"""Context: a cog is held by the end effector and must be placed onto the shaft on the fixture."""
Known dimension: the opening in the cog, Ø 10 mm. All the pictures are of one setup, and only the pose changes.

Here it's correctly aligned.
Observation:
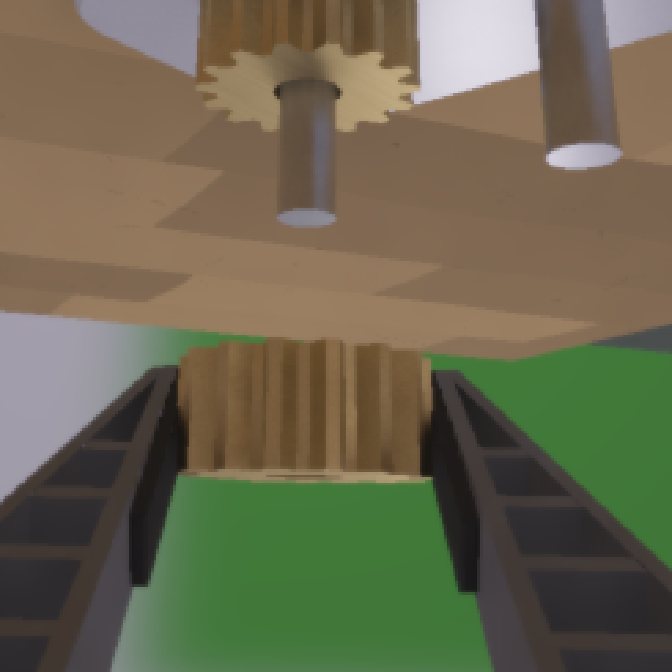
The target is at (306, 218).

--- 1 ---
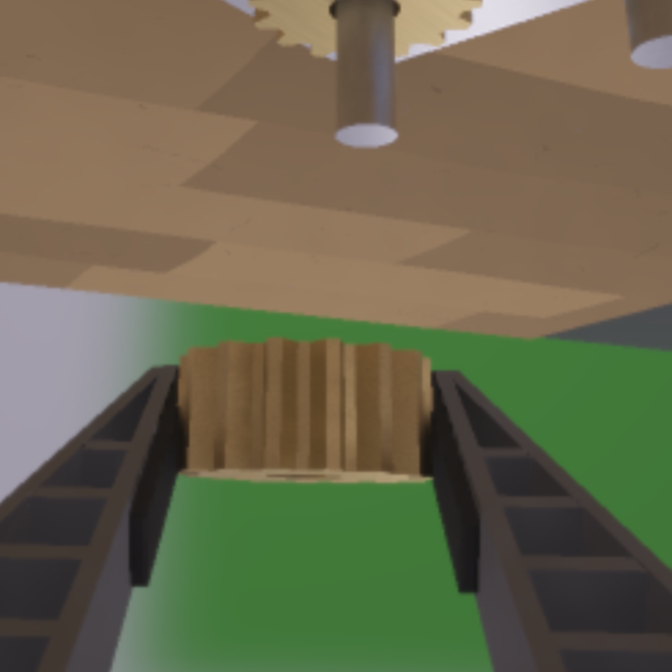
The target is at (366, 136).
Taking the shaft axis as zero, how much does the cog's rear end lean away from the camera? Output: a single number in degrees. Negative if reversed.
0

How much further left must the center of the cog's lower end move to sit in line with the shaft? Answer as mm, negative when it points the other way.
-8

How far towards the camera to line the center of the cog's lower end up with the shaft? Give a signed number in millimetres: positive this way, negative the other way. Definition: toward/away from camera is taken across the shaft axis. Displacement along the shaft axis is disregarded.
9

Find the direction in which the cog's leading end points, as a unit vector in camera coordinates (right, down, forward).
[0.02, -0.93, 0.38]

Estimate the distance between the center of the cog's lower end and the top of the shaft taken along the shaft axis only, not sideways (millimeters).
28

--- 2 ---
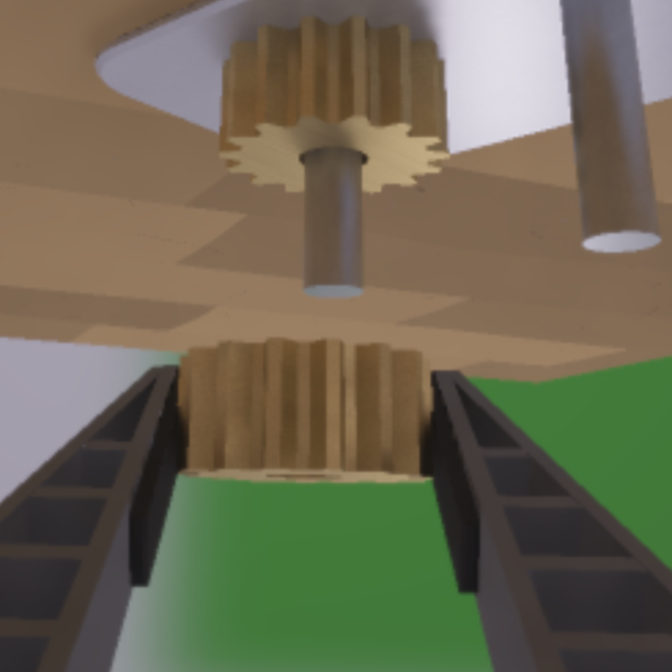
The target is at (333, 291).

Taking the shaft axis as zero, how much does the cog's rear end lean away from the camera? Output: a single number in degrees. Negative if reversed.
0

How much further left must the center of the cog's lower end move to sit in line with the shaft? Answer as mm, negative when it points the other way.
-4

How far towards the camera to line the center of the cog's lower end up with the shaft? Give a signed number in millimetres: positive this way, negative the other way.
-1

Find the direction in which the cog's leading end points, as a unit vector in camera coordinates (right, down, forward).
[0.02, -0.93, 0.38]

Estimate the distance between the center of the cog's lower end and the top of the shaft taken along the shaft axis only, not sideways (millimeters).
9

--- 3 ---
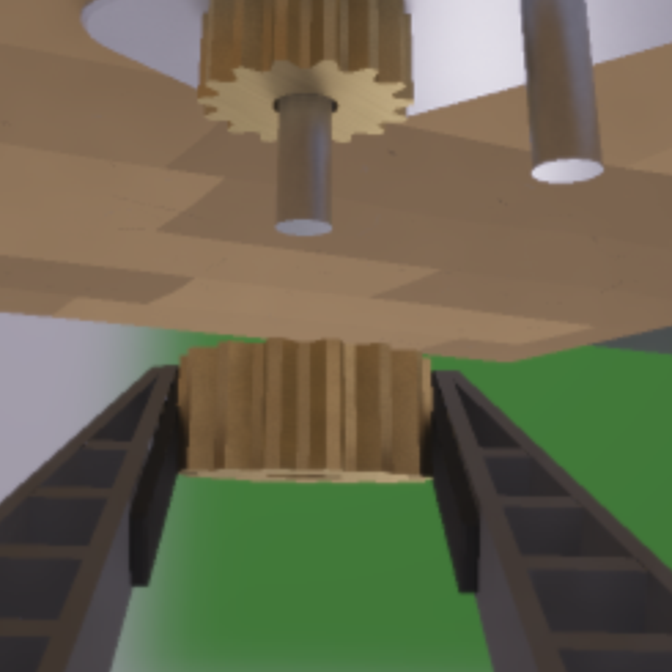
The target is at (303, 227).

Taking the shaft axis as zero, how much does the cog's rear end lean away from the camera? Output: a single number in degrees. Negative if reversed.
0

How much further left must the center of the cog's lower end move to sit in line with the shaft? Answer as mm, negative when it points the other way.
0

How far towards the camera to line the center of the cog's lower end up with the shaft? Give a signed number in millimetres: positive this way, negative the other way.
-6

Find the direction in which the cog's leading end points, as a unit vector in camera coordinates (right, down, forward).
[0.02, -0.93, 0.38]

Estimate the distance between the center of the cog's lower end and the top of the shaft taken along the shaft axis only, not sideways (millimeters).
20

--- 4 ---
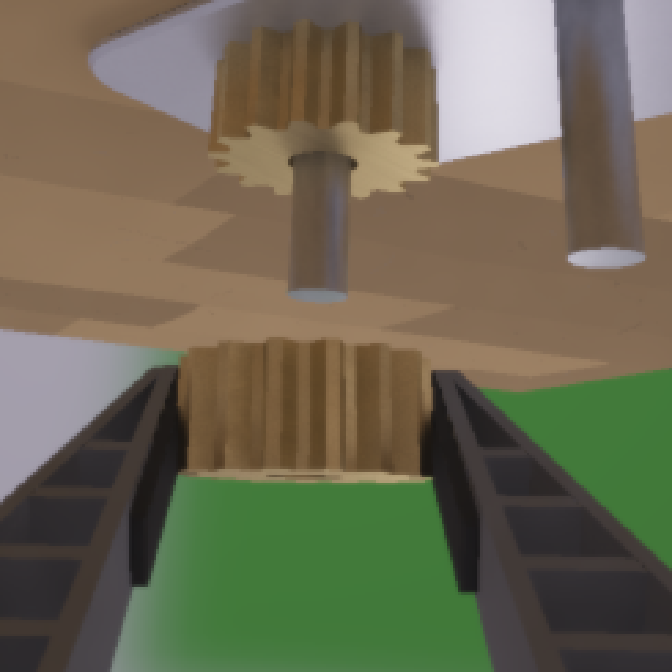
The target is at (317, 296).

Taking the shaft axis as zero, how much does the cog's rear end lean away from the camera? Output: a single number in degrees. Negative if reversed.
0

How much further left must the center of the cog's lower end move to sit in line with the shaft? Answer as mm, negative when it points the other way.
-1

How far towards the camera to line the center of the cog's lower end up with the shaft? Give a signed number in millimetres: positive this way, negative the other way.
-1

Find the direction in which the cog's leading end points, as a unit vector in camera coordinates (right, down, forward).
[0.02, -0.93, 0.38]

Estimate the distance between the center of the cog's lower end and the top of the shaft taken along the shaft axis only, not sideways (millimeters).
9

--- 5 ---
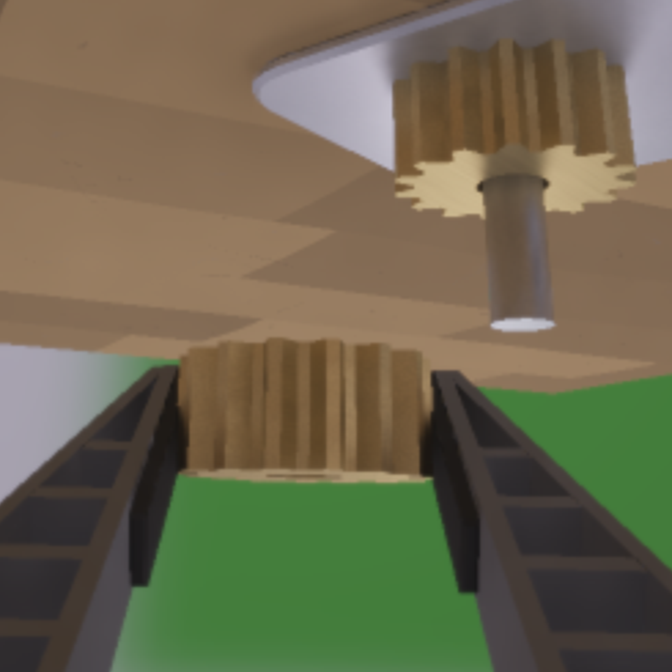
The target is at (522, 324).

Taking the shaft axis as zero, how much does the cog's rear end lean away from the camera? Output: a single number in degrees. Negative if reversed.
0

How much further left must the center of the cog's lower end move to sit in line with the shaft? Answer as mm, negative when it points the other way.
-28

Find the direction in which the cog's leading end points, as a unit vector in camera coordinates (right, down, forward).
[0.02, -0.93, 0.38]

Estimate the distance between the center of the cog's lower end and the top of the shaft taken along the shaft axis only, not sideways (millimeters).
5

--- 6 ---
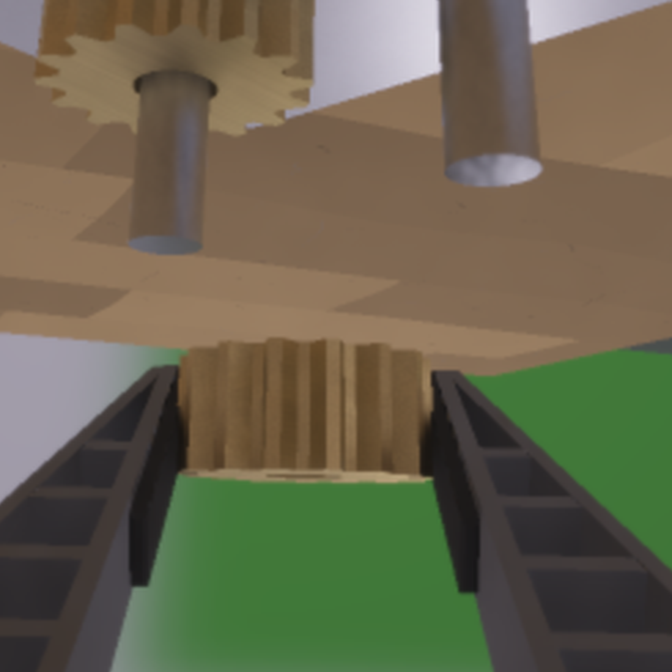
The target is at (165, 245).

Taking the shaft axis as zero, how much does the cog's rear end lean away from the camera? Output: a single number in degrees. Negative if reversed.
0

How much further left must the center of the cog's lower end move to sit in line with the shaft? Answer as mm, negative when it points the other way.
17

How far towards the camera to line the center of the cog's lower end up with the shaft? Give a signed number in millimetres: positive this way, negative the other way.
25

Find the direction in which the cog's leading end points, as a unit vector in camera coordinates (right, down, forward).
[0.02, -0.93, 0.38]

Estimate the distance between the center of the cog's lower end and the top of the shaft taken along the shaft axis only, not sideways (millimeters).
8

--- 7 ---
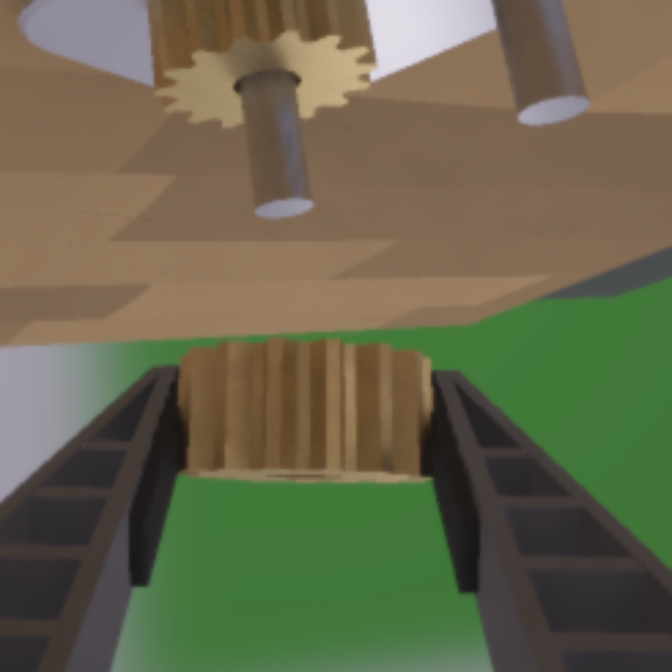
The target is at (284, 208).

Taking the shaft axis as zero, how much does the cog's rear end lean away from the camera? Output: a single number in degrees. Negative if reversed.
-1

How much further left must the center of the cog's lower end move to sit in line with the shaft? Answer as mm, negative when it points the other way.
0

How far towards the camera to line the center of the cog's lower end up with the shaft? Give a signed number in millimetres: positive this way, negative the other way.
0

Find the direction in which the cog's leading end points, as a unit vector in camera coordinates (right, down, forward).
[0.02, -0.93, 0.38]

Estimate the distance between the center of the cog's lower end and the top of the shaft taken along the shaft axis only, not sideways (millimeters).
21
